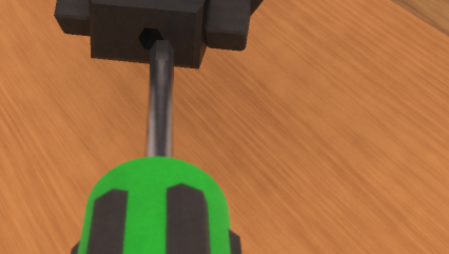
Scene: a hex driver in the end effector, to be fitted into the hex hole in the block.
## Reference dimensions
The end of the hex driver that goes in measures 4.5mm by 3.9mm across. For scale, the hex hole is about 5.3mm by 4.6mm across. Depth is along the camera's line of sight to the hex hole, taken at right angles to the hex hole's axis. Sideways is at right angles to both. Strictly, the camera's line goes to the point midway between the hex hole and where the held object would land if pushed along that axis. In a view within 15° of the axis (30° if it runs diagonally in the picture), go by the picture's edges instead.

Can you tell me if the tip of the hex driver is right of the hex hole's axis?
Yes
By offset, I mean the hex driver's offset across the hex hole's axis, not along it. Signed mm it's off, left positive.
-2.8 mm
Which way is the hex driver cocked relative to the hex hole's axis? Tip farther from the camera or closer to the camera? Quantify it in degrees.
6° farther
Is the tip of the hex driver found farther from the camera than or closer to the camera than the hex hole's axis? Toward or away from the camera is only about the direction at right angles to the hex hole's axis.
Closer
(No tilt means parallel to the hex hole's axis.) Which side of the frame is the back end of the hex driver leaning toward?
Right
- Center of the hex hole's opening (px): [151, 39]
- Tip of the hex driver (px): [162, 49]
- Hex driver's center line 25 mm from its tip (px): [160, 108]
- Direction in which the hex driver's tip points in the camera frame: [0.03, -0.61, 0.79]
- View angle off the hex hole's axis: 26°
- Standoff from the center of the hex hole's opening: 4.4 mm
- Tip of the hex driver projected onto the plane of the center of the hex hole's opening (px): [166, 39]
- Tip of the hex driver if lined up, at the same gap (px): [146, 48]
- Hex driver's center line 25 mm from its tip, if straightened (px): [134, 111]
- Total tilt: 10°
